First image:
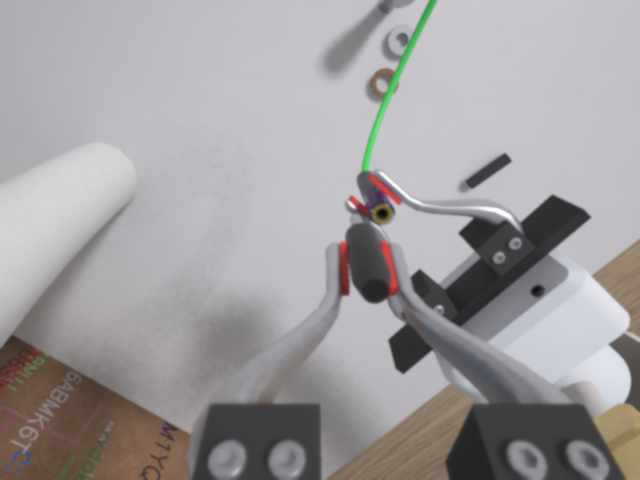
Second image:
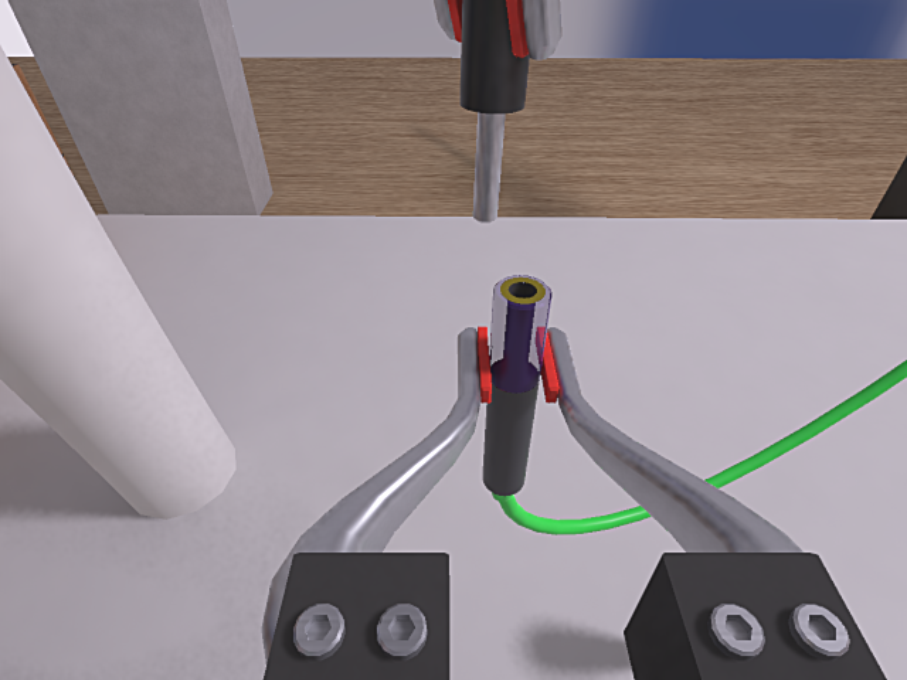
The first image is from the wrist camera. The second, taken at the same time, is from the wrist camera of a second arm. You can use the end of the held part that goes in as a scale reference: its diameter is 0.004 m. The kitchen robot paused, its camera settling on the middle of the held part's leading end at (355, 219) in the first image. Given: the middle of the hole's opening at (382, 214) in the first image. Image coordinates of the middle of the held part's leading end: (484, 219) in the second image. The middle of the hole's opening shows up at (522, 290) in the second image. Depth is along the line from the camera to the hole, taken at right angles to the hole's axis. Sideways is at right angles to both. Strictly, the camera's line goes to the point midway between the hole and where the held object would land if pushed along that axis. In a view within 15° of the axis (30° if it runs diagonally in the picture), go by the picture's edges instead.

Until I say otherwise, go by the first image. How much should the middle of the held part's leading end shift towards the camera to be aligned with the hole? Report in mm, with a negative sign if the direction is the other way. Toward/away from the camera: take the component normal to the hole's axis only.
-5

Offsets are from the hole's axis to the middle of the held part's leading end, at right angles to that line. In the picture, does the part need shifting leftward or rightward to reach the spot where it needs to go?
It needs shifting rightward.

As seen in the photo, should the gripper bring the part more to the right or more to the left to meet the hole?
It should bring it more to the right.

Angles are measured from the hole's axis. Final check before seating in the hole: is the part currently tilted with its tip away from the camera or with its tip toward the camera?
It is tilted with its tip 2° away from the camera.

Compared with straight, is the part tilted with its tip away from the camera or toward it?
It's tilted with its tip away from the camera.
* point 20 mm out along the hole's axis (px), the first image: (392, 235)
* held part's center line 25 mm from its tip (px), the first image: (363, 246)
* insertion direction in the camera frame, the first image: [0.00, -0.38, 0.93]
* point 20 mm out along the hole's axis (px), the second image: (534, 171)
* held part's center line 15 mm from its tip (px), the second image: (490, 125)
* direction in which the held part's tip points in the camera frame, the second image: [-0.02, 0.78, 0.62]
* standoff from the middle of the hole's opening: 8 mm
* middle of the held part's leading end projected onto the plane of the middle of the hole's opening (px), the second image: (483, 261)
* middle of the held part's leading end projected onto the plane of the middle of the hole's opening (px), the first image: (353, 211)

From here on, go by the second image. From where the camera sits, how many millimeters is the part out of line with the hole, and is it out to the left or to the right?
7 mm, to the left

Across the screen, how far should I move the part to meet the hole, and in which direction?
7 mm to the right
